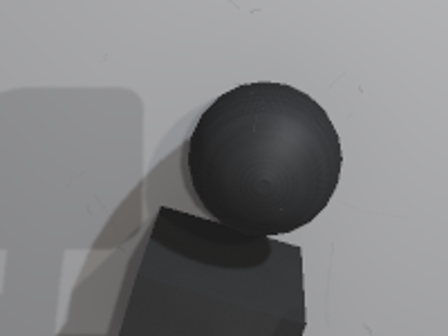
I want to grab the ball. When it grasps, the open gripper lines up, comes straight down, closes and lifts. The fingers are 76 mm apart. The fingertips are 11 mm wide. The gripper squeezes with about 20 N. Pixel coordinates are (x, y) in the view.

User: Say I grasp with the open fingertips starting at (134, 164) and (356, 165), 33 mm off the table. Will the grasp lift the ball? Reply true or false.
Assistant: true
